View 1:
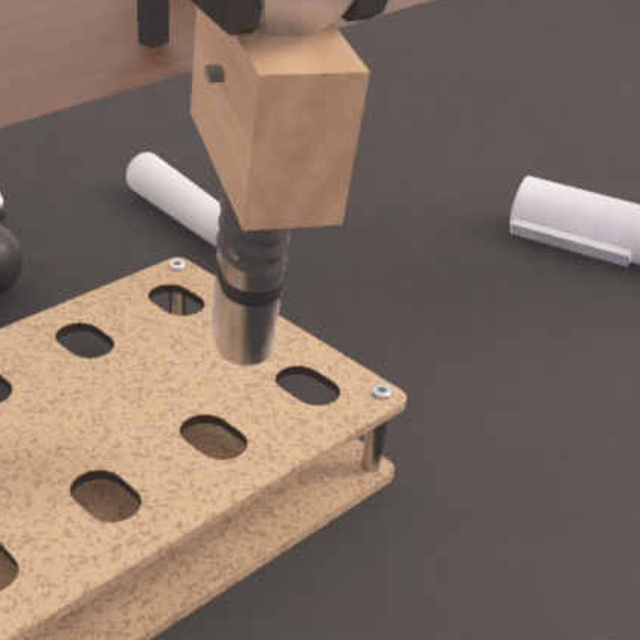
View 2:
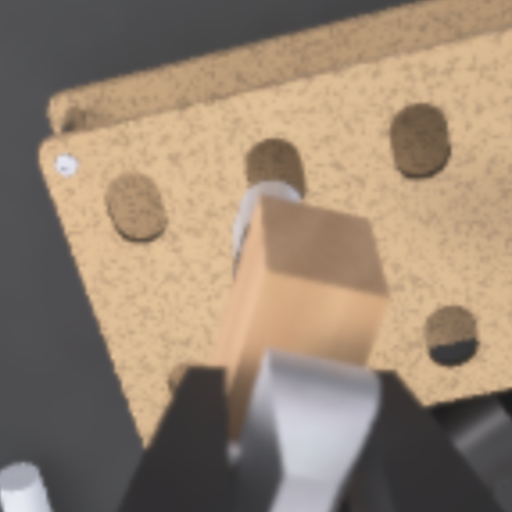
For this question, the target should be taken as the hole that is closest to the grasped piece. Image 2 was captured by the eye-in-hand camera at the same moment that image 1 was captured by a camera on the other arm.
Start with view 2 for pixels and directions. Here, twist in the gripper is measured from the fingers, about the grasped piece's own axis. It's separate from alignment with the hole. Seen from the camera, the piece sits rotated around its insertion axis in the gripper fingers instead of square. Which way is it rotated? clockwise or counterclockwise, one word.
clockwise
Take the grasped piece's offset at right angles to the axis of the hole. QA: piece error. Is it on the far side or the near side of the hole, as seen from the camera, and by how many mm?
Near side, 5.2 mm
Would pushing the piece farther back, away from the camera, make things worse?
No
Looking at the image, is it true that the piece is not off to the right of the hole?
Yes
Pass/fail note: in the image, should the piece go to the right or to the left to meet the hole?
To the right
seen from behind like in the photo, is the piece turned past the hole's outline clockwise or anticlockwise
clockwise
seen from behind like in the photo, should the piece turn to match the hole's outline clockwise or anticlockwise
anticlockwise
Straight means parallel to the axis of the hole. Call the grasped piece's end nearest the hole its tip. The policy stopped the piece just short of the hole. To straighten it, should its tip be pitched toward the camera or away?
Its tip should be pitched toward the camera.
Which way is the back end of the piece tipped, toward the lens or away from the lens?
Toward the lens
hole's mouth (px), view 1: (213, 436)
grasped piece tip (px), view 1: (241, 340)
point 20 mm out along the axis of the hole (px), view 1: (214, 365)
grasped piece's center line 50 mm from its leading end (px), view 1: (266, 116)
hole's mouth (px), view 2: (275, 176)
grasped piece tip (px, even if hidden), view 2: (266, 221)
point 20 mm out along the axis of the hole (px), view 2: (282, 221)
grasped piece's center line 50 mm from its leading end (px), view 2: (279, 353)
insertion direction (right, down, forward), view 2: [-0.01, -0.59, 0.81]
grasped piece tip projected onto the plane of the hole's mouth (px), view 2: (259, 155)
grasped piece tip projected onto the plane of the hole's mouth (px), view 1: (237, 444)
